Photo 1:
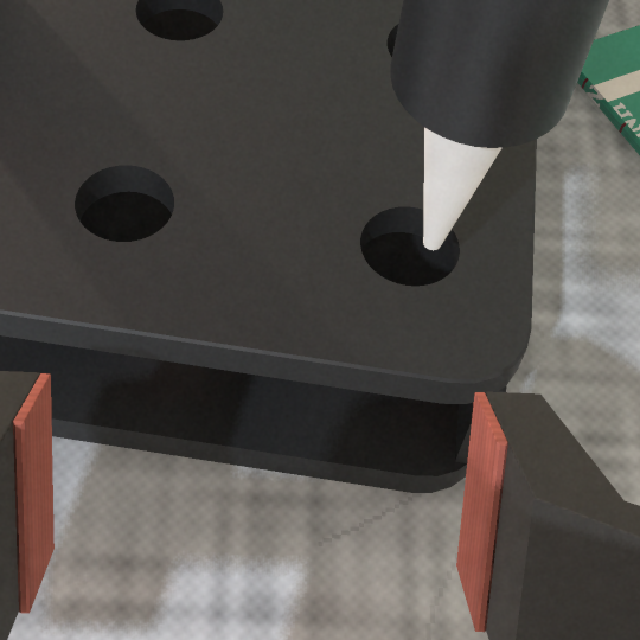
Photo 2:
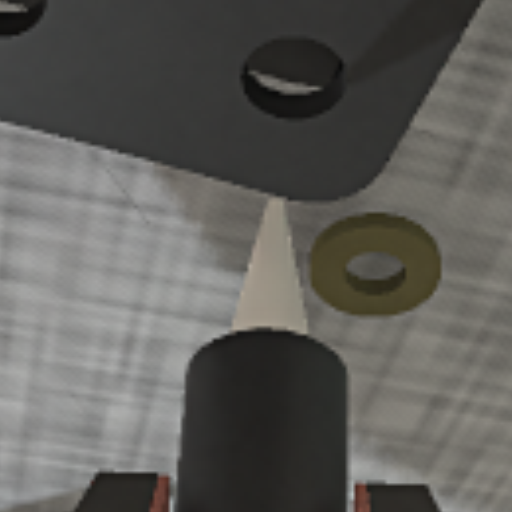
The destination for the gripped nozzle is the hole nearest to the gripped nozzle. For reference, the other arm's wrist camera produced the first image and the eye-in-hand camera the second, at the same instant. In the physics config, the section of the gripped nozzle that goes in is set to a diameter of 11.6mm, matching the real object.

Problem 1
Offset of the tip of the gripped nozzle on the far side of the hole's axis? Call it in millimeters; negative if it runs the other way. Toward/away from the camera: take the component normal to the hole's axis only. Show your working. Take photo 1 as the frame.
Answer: Photo 1: leading end at [432, 243], hole at [410, 245]
Photo 2: leading end at [275, 204], hole at [294, 79]
Let g be the gap along the axis, d the offset away from photo 1's camera, and s the offset to the right in photo 1
s ≈ 2.8 mm
In photo 1 it looks 1.0 mm out along the axis: 0.63 g + 0.78 d - 0.01 s = 1.0
In photo 2 it looks 16.8 mm out along the axis: 0.61 g - 0.71 d + 0.35 s = 16.8
Solving: g = 14.2 mm, d = -10.1 mm
Answer: -10.1

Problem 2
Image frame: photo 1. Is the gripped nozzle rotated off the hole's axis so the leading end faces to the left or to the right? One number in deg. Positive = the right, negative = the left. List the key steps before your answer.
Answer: Leading end at [432, 243]
30 mm back along its center line: [481, 75]
If it were straight, that would be at [479, 70]
The difference has a component of 2.4 px to the right
At about 9.41 px/mm, that's 2.4 / 9.41 = 0.3 mm
Its back end leans asin(0.3 / 30) = 1° that way, so its leading end points to the left
Answer: -1

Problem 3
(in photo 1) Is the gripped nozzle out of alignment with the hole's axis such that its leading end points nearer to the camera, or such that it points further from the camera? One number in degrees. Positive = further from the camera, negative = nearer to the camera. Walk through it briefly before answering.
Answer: If it were straight, the gripped nozzle would be seen about 39° from end-on
It's seen about 38° from end-on
Its back end leans 39 - 38 = 1° nearer to the camera, so its leading end points further from the camera
Answer: 1
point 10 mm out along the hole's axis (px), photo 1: [421, 200]
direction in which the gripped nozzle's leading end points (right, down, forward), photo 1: [-0.06, 0.52, 0.85]
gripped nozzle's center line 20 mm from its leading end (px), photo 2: [270, 319]
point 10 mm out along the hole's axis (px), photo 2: [292, 126]
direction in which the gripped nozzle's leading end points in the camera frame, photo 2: [0.03, -0.82, 0.57]
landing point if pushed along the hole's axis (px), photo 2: [278, 136]
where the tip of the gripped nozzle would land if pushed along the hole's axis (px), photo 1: [415, 305]

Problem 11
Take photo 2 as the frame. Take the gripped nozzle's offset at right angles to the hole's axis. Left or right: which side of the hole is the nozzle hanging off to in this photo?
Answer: left

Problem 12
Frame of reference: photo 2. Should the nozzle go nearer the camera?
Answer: Yes
